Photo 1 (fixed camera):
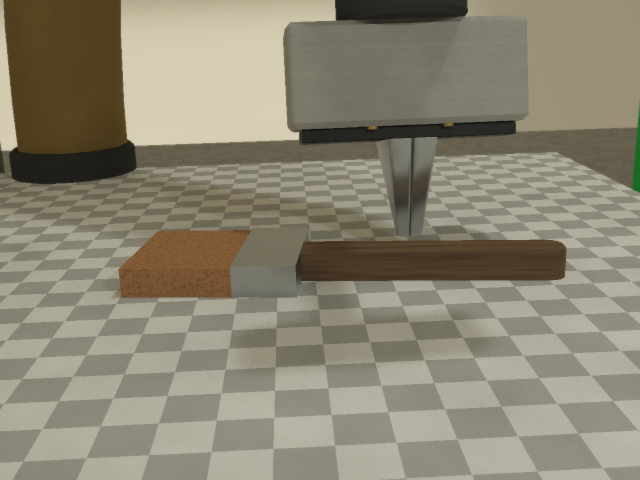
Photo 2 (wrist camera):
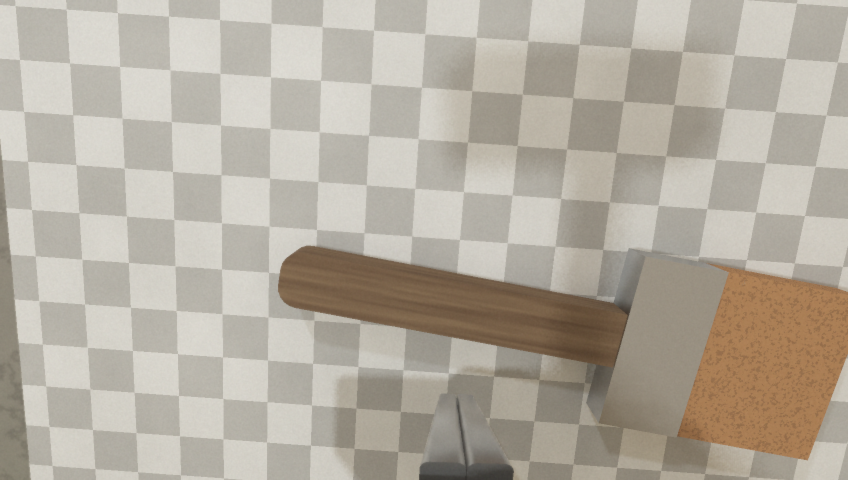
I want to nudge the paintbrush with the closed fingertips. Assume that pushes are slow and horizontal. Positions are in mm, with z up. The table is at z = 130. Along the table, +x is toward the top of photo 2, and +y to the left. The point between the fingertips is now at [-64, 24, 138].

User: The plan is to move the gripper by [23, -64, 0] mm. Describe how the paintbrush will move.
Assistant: It slides along with almost no turn.

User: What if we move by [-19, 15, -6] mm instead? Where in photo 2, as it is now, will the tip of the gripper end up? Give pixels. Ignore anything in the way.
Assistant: [412, 439]
